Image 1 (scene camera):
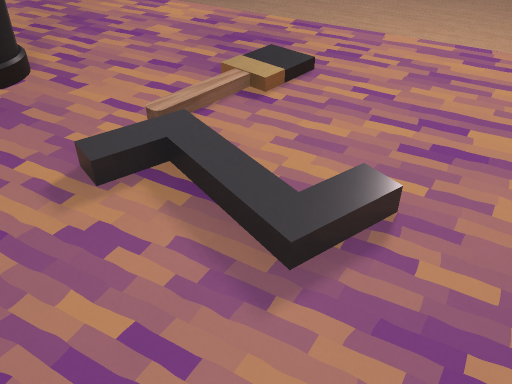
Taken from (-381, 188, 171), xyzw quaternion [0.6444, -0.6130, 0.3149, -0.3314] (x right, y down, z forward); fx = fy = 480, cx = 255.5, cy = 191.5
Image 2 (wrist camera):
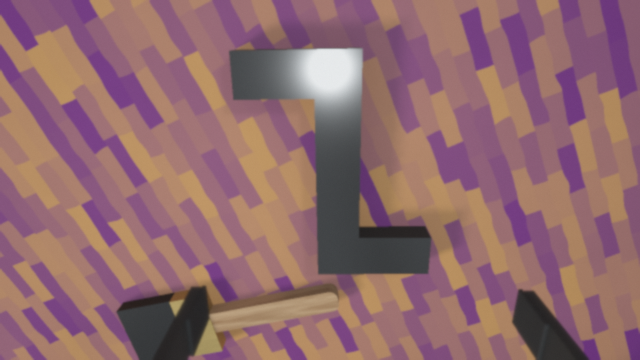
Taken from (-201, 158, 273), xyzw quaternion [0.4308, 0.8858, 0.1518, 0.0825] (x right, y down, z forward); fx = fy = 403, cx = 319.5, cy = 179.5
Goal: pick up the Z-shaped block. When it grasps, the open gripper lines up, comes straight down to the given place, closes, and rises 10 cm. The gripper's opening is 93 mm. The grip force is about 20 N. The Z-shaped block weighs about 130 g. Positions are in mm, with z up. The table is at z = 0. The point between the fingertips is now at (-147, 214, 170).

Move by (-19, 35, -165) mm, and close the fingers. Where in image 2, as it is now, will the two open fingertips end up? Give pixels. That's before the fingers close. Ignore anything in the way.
(331, 161) and (466, 162)

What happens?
A finger hits the Z-shaped block on the way in.

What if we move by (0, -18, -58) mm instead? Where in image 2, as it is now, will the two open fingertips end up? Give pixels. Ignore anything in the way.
(210, 196) and (426, 198)

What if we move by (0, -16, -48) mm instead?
(207, 209) and (435, 211)

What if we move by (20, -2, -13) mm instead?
(181, 312) and (450, 316)

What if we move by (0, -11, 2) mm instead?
(175, 285) and (490, 288)

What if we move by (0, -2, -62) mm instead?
(243, 214) and (451, 216)

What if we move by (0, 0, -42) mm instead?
(236, 236) and (468, 239)

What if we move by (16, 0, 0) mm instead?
(181, 334) and (476, 338)
